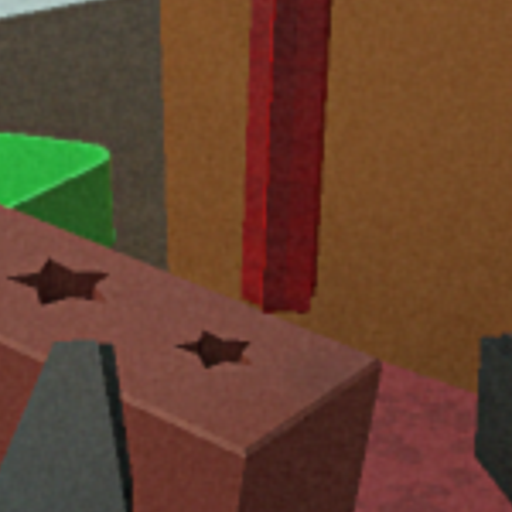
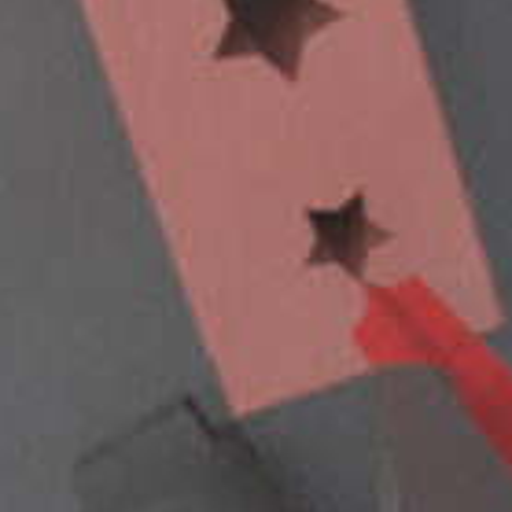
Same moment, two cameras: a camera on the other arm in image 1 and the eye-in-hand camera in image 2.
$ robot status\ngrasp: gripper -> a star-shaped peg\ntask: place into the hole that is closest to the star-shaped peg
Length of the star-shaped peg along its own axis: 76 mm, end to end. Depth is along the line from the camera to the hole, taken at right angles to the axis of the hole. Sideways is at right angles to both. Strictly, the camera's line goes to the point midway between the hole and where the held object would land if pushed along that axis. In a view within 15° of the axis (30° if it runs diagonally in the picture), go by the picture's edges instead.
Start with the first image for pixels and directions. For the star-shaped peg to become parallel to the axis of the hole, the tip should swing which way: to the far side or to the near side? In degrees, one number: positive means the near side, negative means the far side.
-6
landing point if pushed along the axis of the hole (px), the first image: [270, 364]
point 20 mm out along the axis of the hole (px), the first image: [237, 207]
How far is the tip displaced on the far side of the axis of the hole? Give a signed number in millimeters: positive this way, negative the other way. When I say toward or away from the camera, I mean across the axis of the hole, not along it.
-2
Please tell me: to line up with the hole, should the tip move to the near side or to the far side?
far side
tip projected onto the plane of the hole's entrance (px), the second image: [379, 288]
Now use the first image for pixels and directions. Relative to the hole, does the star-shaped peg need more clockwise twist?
No.
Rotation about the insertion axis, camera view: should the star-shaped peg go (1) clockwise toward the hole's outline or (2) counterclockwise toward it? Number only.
2
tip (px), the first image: [280, 305]
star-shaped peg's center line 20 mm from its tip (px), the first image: [287, 149]
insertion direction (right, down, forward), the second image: [-0.09, -0.35, 0.93]
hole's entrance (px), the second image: [345, 236]
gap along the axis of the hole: 9 mm
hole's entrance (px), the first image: [217, 350]
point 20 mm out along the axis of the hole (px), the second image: [372, 293]
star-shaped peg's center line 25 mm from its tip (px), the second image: [431, 362]
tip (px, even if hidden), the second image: [391, 313]
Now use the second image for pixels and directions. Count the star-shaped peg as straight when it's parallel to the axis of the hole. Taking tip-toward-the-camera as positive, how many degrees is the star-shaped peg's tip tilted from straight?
-7 degrees
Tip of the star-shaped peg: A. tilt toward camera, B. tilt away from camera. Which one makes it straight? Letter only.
A
